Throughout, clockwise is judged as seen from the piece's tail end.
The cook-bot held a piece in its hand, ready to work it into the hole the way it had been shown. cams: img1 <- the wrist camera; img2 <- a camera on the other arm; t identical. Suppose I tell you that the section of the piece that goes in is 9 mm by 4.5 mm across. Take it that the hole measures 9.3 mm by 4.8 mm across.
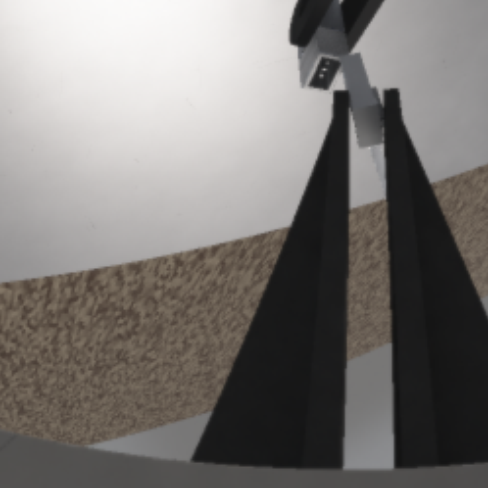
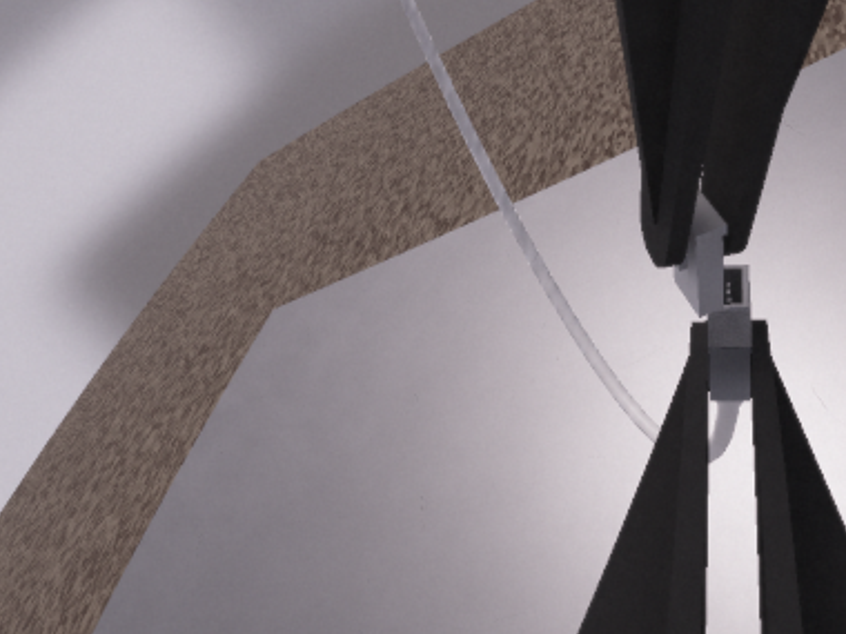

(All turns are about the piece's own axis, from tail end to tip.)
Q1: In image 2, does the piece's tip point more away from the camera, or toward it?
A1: Away
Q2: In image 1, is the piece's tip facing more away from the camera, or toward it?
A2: Away
